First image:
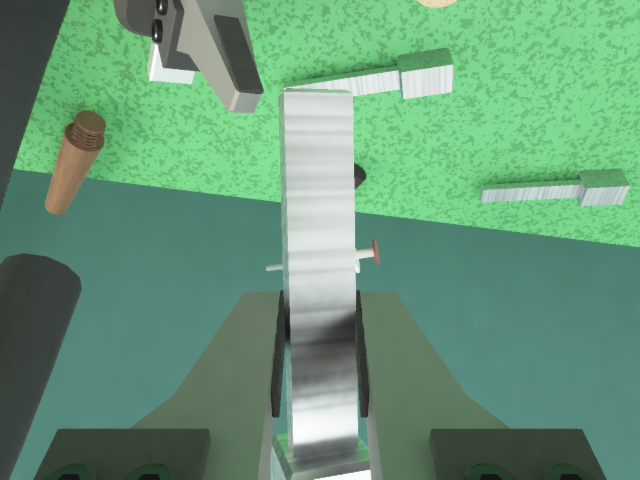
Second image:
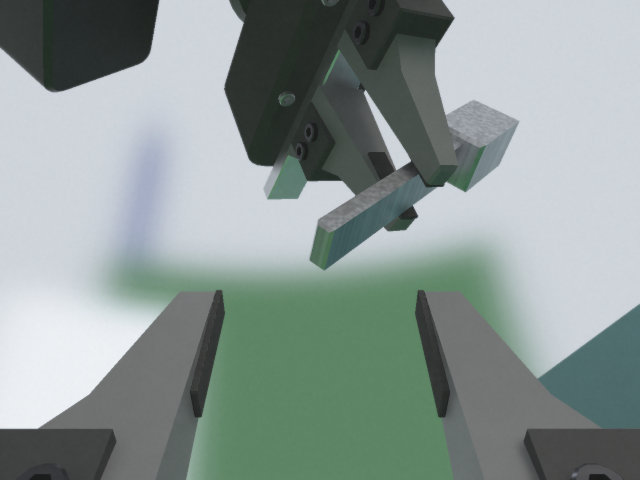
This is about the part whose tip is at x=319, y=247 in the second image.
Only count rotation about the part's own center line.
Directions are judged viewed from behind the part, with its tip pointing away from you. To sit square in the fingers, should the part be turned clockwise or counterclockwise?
Counterclockwise
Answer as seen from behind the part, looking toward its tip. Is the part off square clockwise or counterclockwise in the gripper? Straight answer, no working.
Clockwise
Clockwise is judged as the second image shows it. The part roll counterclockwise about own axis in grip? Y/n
Yes
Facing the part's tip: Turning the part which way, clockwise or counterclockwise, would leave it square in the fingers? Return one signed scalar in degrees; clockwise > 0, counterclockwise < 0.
16.0
